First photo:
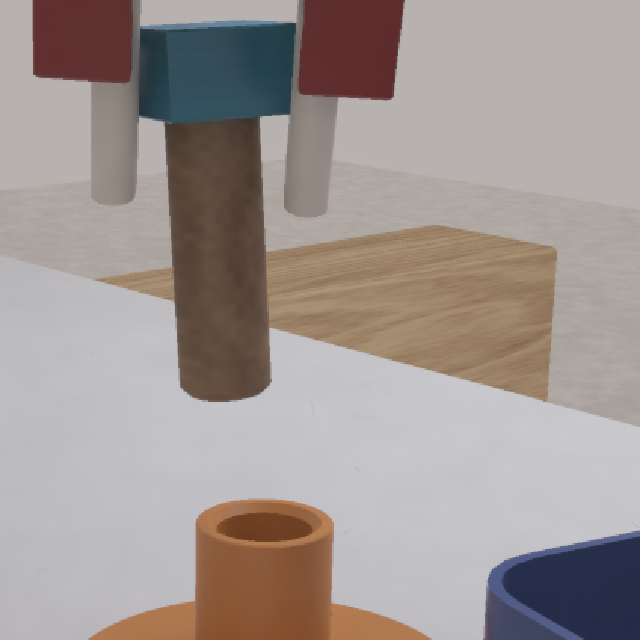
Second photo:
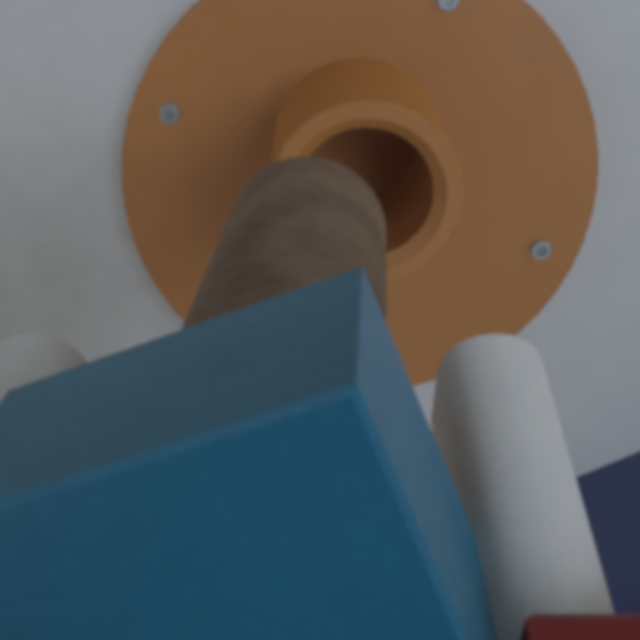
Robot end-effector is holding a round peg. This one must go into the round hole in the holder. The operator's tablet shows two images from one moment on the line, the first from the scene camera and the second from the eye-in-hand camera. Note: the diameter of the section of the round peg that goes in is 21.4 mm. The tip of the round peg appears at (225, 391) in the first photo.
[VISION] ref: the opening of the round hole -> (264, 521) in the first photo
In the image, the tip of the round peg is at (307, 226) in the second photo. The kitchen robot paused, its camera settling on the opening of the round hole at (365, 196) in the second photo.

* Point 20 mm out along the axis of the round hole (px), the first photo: (266, 440)
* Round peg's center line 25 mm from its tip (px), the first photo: (220, 286)
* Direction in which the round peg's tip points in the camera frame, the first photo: [0.04, 0.97, 0.24]
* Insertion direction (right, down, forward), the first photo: [-0.02, 0.97, 0.26]
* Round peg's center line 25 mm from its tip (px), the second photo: (293, 298)
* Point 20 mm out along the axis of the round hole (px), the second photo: (372, 240)
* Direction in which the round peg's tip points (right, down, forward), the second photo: [0.11, -0.30, 0.95]
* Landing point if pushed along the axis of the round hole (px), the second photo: (308, 163)
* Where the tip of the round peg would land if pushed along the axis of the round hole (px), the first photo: (224, 512)
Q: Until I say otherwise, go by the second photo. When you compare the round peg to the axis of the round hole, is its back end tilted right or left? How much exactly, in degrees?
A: 4° left
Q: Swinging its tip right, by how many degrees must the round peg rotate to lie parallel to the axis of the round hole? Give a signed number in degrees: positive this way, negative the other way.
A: -4
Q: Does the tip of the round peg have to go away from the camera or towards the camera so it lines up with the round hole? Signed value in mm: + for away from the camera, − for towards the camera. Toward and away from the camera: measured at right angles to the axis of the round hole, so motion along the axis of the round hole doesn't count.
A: +7
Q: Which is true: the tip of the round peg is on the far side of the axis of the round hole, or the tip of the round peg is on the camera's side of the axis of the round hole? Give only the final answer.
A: Camera's side
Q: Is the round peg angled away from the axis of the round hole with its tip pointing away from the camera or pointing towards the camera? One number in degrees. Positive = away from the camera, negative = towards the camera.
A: +1
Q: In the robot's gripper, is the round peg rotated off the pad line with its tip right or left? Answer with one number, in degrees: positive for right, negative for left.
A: +6
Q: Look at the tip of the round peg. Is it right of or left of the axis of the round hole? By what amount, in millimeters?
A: 9 mm left
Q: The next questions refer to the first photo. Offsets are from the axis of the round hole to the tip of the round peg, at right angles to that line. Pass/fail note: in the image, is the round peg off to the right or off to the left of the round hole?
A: Off to the left
